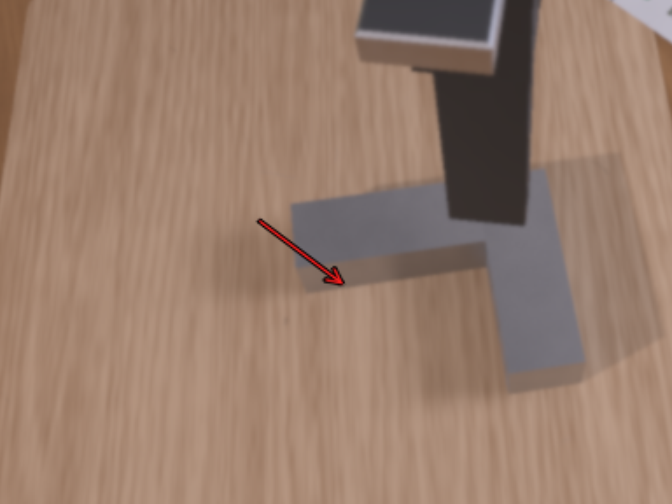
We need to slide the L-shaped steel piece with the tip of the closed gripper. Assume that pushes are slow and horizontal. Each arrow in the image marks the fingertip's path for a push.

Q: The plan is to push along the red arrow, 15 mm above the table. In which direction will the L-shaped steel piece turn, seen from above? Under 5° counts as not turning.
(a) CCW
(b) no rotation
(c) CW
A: a
